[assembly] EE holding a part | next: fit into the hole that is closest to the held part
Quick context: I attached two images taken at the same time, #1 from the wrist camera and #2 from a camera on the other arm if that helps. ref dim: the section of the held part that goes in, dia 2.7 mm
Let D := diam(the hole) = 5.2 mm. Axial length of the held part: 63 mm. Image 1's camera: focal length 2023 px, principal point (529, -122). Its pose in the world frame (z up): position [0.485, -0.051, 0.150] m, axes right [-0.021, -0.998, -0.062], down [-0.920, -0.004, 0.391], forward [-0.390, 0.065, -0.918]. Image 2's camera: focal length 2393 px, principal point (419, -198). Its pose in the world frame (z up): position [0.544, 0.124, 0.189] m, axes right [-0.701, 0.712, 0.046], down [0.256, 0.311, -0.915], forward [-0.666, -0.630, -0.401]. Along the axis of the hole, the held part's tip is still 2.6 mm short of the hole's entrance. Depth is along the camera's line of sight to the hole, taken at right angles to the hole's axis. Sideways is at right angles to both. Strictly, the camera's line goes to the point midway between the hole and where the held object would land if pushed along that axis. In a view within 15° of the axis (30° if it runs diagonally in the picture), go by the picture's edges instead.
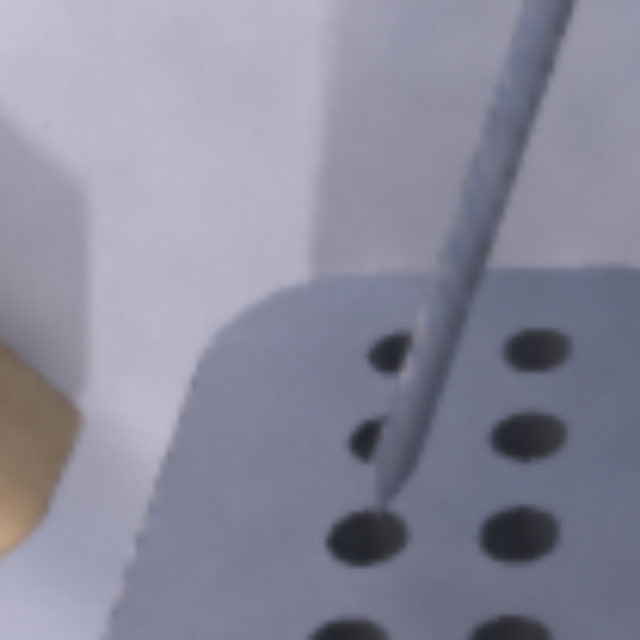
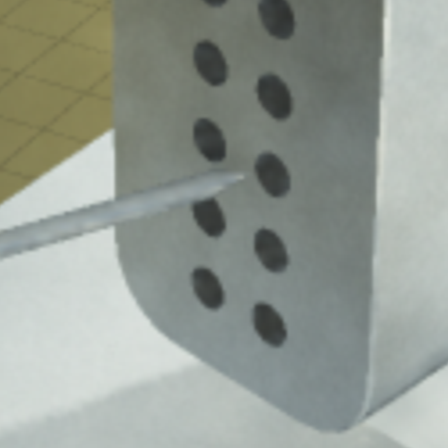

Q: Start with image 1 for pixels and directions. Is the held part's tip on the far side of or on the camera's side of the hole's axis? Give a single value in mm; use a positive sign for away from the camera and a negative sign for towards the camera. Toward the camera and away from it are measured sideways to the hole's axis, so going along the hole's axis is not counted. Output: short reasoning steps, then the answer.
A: Image 1: tip at (377, 513), hole at (367, 537)
Image 2: tip at (248, 173), hole at (272, 174)
Let g be the gap along the axis, d the offset away from image 1's camera, and s the offset to the right in image 1
s ≈ 0.8 mm
In image 1 it looks 1.3 mm out along the axis: 0.76 g + 0.65 d = 1.3
In image 2 it looks -1.4 mm across the axis (down is positive): 0.87 d - 0.5 s = -1.4
Solving: g = 2.7 mm, d = -1.1 mm
So: -1.1
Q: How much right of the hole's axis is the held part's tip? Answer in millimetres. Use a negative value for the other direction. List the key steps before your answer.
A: Tip at (377, 513), hole at (367, 537)
Gap along the axis ≈ 2.6 mm
Pushed straight in, it lands at (382, 547)
Its miss has a component of 12.8 px right
Scale that way ≈ 16.22 px/mm
Offset = 12.8 / 16.22 = 0.8 mm
So: +0.8
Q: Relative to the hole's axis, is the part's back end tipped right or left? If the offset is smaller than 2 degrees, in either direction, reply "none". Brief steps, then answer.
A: Tip at (377, 513)
30 mm back along its center line: (517, 98)
If it were straight, that would be at (320, 88)
The difference has a component of 193.9 px right
At about 17.87 px/mm, that's 193.9 / 17.87 = 10.9 mm
Its back end leans asin(10.9 / 30) = 21° that way, so its tip points left
So: right
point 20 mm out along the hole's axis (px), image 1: (331, 269)
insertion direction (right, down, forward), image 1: [0.08, 0.92, 0.39]
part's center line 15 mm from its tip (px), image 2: (113, 212)
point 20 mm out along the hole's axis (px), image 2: (130, 251)
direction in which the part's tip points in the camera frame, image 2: [0.89, -0.20, 0.42]
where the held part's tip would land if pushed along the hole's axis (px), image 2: (265, 163)
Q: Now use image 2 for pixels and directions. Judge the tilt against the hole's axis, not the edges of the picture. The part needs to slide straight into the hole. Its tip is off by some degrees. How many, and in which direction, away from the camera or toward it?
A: 18 degrees, toward the camera.
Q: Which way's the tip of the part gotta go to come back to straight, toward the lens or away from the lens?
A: Away
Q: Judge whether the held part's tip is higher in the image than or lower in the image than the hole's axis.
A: higher
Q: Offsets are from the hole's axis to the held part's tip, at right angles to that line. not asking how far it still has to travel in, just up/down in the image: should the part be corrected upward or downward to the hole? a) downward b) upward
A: a
